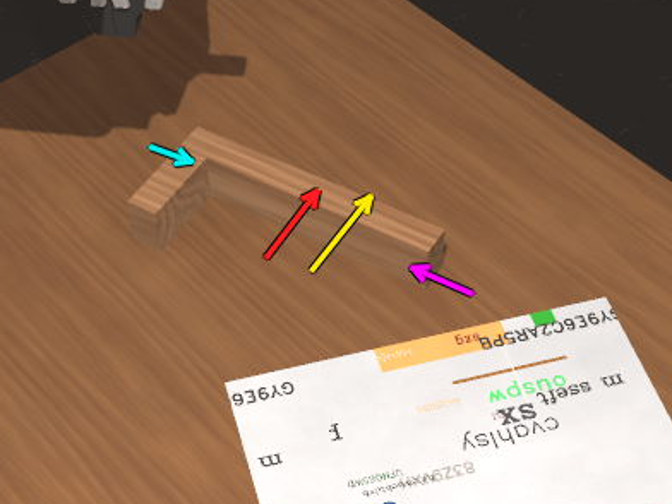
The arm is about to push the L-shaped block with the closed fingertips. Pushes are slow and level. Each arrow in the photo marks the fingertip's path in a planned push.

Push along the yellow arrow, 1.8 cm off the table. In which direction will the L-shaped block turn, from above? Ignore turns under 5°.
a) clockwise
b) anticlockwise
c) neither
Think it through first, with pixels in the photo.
The push goes from [312, 269] to [370, 197].
In the photo, it goes mostly up.
The center of mass is at [275, 203].
The push's line passes right of the center of mass.
Pushing up, right of the center of mass, turns it counterclockwise.
Answer: b
